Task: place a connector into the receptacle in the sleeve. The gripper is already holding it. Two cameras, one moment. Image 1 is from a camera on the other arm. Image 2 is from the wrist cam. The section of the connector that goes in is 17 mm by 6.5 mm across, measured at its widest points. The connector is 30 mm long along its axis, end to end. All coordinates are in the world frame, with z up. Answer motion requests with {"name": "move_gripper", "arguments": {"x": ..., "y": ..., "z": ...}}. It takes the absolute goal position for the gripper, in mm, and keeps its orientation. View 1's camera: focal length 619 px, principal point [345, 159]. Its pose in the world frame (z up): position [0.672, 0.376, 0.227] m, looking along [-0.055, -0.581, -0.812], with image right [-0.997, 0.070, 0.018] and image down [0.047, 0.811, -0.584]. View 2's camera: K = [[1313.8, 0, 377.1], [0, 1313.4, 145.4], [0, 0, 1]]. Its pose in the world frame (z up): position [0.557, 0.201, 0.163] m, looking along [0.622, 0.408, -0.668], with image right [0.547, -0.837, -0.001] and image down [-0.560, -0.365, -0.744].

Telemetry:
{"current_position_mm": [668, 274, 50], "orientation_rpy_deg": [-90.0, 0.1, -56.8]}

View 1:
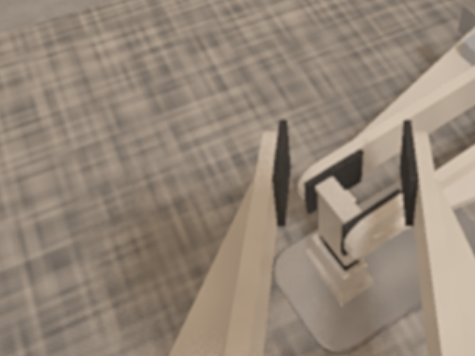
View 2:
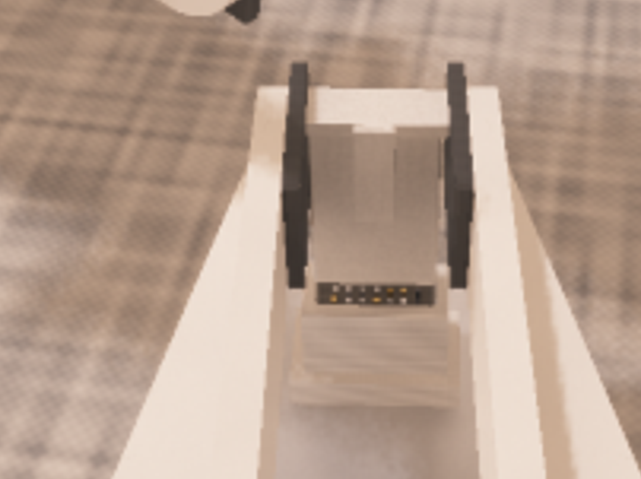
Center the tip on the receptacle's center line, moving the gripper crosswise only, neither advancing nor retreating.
{"name": "move_gripper", "arguments": {"x": 668, "y": 274, "z": 50}}
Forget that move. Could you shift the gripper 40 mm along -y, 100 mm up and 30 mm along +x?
{"name": "move_gripper", "arguments": {"x": 698, "y": 234, "z": 150}}
